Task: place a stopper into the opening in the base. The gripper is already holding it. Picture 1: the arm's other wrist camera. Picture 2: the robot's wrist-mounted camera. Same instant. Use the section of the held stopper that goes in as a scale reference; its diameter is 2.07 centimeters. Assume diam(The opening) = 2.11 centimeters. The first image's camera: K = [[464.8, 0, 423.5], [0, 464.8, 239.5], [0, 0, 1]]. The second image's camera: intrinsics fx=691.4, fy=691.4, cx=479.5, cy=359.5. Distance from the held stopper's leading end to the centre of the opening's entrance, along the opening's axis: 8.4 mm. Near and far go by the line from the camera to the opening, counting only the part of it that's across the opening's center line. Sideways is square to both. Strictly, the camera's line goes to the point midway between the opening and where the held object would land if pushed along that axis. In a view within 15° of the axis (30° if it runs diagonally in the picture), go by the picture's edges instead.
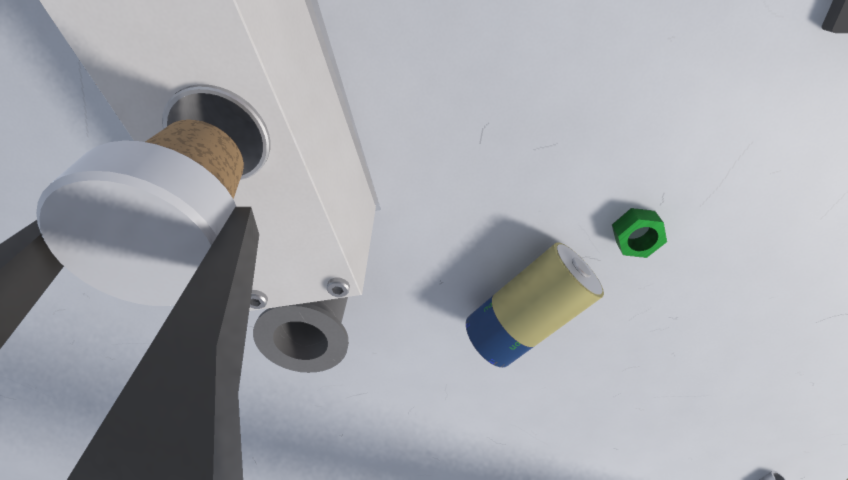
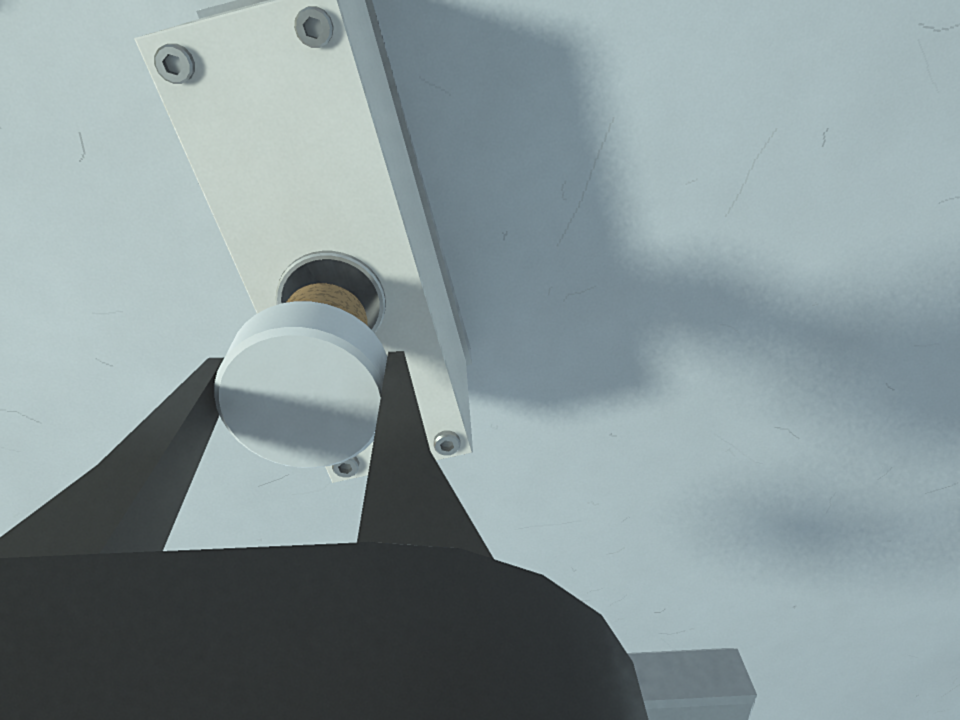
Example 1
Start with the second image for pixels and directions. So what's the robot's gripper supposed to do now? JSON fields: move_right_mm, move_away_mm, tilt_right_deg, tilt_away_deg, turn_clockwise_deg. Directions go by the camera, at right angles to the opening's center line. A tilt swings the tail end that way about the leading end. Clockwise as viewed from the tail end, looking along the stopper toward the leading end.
{"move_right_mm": 0.1, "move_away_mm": 0.2, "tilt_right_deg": 0, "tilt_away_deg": 0, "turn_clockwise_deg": 0}
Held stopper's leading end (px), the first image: (202, 157)
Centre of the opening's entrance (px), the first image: (215, 137)
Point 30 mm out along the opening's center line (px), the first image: (155, 216)
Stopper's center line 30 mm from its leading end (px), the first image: (133, 248)
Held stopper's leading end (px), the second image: (325, 321)
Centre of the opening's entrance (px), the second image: (330, 304)
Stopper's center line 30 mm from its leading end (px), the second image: (301, 403)
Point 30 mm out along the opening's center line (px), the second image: (309, 377)
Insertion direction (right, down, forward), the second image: [-0.06, -0.51, 0.86]
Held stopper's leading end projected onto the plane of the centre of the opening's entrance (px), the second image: (330, 303)
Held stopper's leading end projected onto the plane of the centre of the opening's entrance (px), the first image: (216, 138)
